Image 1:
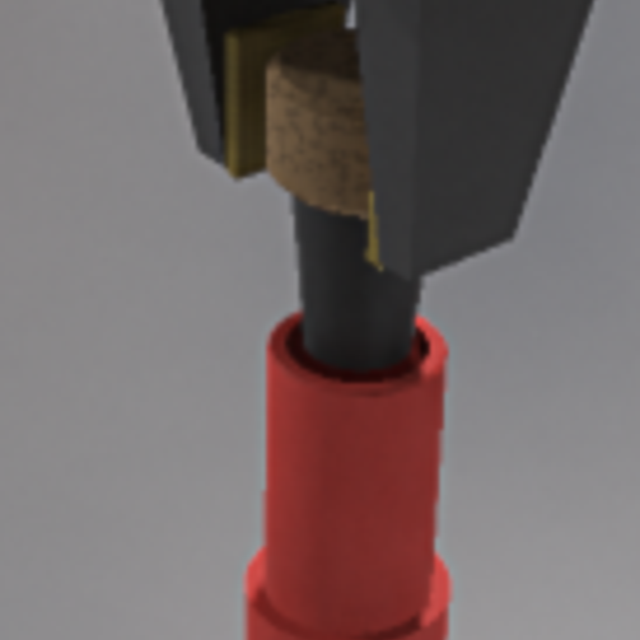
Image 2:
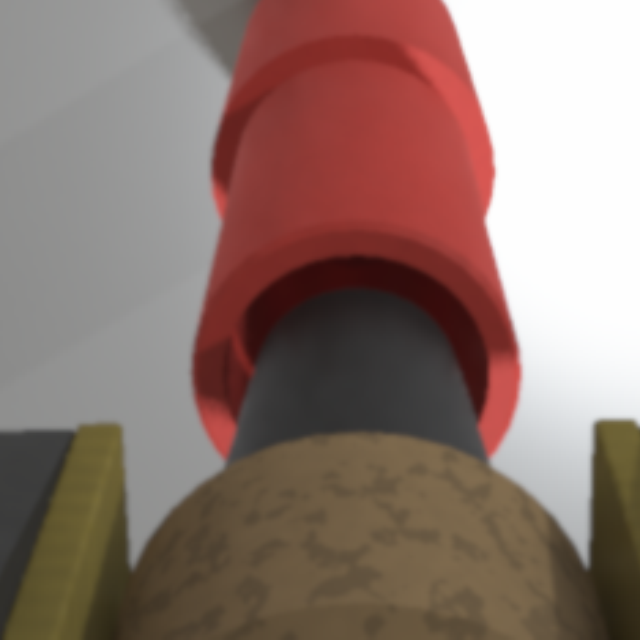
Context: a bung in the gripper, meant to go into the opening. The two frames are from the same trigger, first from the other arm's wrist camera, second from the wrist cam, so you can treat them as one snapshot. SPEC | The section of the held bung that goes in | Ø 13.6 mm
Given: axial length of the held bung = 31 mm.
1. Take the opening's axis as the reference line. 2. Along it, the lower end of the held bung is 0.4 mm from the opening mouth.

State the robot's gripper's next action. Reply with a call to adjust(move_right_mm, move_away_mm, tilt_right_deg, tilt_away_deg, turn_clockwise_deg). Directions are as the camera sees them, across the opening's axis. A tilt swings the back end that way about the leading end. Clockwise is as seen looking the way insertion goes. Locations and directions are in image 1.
adjust(0.0, 0.0, 0, 0, 0)
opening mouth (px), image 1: (358, 344)
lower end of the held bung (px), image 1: (358, 341)
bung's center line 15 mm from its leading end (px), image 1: (363, 211)
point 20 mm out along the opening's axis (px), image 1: (364, 170)
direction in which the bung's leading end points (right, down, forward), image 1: [-0.12, 0.83, 0.55]
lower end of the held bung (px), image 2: (356, 382)
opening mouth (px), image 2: (356, 378)
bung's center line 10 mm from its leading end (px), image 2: (357, 493)
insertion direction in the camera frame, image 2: [0.01, -0.22, 0.97]
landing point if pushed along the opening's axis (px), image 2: (356, 378)
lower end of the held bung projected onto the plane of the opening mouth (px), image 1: (358, 344)
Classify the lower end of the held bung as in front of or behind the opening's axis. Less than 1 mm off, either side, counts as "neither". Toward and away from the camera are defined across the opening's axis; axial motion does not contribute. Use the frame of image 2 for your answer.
neither
